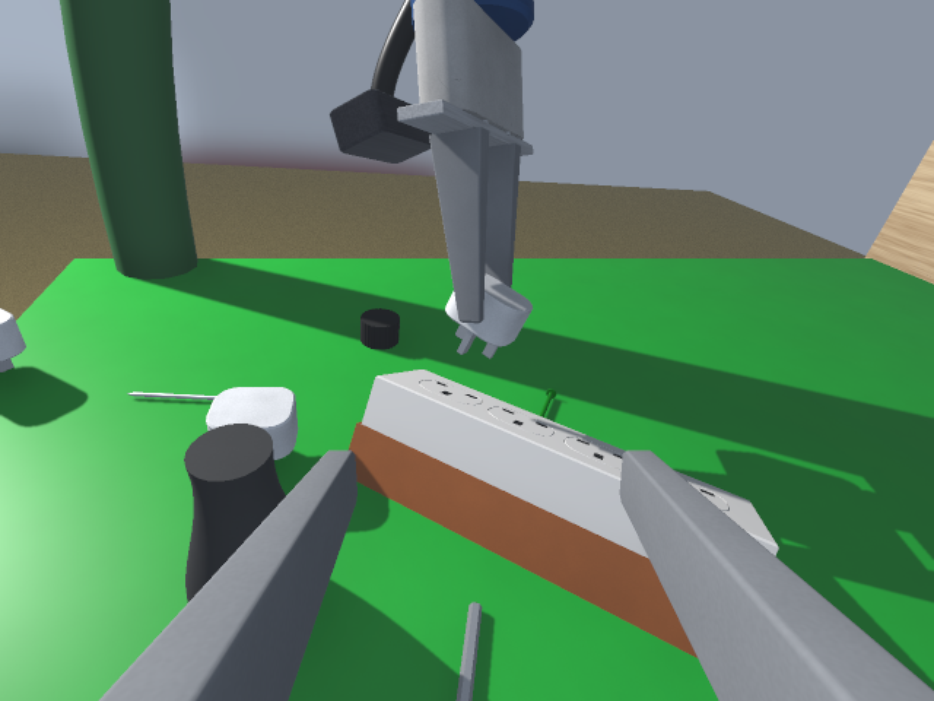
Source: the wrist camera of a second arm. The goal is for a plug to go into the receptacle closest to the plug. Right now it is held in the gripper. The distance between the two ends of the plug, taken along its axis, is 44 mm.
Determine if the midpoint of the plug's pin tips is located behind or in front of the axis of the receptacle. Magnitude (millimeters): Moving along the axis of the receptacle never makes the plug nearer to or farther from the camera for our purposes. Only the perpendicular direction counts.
Can't tell exactly from this view: somewhere between 7.0 mm in front and 10.0 mm behind. A closer look or another angle would help.
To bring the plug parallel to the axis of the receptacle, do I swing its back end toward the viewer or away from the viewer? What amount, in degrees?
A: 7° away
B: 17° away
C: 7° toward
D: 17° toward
B
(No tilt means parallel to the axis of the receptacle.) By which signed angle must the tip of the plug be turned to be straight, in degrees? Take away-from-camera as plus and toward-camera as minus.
-17°
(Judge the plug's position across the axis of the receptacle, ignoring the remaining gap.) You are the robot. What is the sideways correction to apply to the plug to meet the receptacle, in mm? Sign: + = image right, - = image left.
-1.5 mm
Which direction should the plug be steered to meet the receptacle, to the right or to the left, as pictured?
It should be steered to the left.
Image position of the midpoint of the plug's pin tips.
(466, 349)
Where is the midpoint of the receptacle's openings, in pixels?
(450, 391)
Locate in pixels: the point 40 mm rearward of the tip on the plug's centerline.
(495, 295)
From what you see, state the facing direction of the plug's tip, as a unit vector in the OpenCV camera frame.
[-0.43, 0.81, 0.39]
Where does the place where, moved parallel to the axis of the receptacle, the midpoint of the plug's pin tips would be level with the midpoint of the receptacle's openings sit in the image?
(453, 391)
